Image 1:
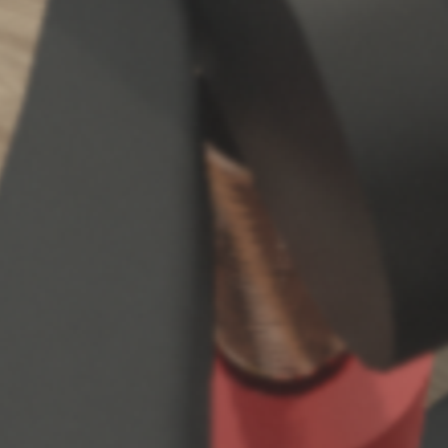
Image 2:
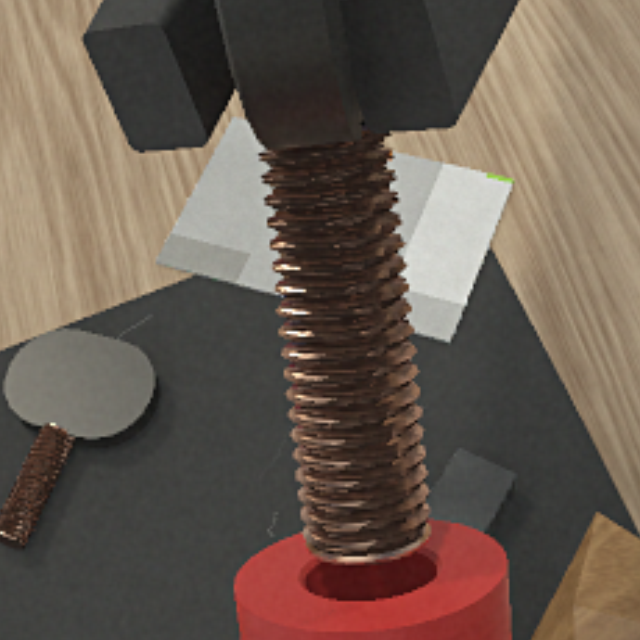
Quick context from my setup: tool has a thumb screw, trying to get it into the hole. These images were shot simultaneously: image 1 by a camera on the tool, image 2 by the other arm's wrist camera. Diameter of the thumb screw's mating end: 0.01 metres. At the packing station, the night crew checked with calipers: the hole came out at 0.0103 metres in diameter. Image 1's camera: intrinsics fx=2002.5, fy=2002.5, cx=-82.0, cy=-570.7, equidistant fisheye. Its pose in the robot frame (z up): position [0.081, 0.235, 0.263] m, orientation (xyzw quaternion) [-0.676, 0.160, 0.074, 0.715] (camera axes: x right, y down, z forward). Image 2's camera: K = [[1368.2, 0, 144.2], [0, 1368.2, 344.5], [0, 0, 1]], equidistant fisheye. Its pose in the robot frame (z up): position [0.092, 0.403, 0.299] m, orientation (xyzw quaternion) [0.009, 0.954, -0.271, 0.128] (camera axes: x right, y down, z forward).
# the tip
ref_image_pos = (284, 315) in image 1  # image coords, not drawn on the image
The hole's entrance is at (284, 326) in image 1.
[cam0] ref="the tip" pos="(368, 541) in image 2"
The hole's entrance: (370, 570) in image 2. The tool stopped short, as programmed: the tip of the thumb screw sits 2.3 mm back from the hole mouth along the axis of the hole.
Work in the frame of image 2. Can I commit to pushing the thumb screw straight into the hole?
Yes. It's lined up and straight, so push it straight in.
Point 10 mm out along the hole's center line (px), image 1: (282, 270)
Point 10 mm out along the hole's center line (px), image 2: (358, 447)
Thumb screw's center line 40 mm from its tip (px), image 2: (307, 9)
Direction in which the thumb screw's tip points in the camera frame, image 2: [0.14, 0.96, 0.23]
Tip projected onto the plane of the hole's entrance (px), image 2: (370, 569)
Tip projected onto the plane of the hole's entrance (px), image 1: (284, 327)
